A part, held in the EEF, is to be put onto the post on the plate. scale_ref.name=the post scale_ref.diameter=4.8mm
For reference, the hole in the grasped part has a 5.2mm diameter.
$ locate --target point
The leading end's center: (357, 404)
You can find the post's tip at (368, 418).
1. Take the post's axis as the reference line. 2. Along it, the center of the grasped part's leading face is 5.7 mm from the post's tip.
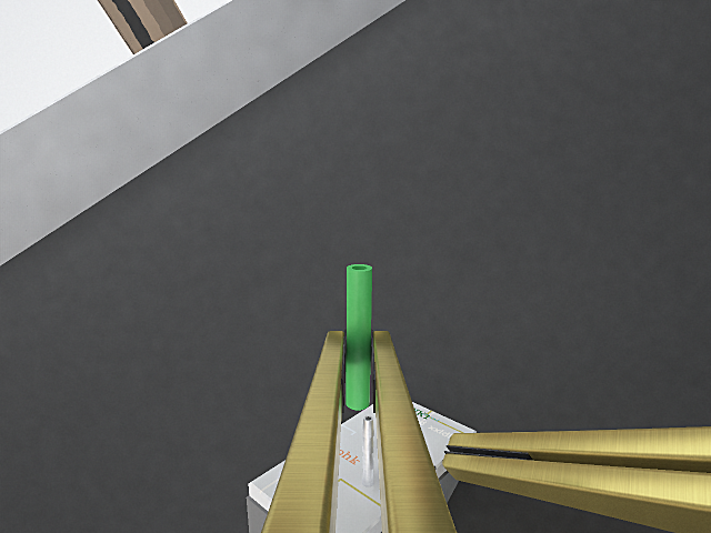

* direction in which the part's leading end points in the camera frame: [-0.01, 0.96, 0.28]
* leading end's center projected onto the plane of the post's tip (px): (357, 417)
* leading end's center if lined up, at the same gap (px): (368, 405)
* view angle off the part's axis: 58°
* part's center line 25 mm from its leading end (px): (358, 343)

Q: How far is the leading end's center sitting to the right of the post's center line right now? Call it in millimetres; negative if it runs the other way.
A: -4

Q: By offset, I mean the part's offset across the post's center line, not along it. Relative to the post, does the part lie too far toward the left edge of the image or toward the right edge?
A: It lies too far toward the left edge.
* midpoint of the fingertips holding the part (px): (358, 343)

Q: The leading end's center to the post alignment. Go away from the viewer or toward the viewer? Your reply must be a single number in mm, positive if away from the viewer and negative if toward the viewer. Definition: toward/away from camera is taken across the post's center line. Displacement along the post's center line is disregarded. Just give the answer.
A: -1

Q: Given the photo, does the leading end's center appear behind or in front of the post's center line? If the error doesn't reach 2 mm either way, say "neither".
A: neither
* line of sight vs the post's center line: 56°
